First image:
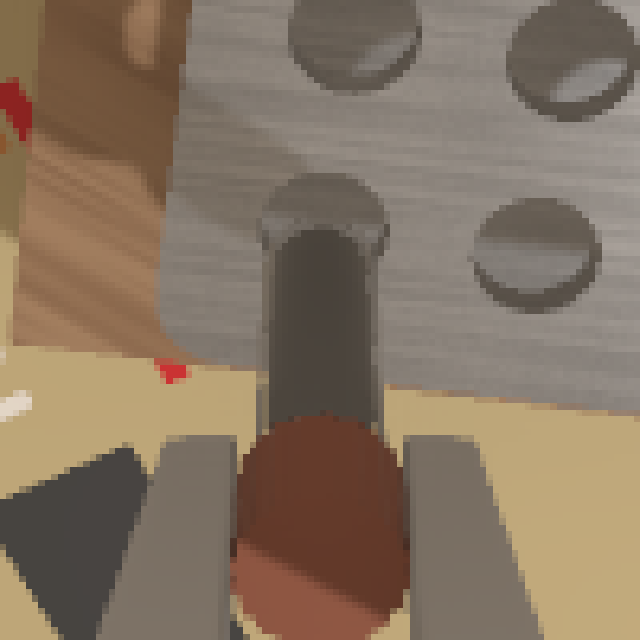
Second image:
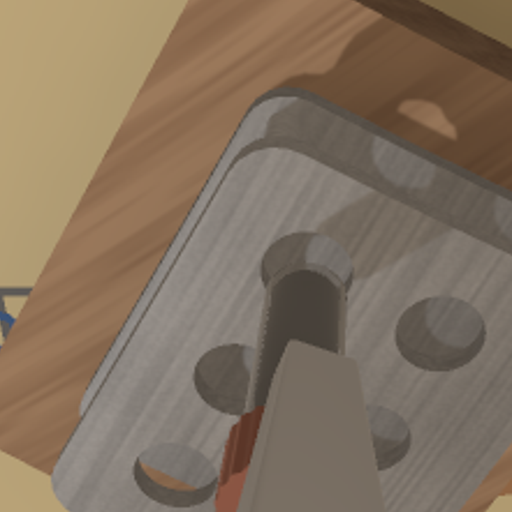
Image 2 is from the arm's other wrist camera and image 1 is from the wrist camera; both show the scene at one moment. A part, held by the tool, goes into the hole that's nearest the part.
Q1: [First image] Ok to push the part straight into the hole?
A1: Yes. It's lined up and straight, so slide it straight in.
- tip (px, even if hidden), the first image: (320, 262)
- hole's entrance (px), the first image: (324, 230)
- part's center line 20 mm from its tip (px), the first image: (320, 379)
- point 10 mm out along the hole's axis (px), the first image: (324, 282)
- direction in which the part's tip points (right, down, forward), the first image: [0.00, -0.31, 0.95]
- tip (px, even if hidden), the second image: (306, 293)
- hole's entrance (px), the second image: (306, 272)
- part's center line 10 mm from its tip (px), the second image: (302, 331)
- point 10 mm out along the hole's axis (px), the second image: (302, 308)
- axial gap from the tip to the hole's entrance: 6.7 mm
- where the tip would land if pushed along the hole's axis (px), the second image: (309, 270)
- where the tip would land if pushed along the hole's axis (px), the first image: (320, 228)
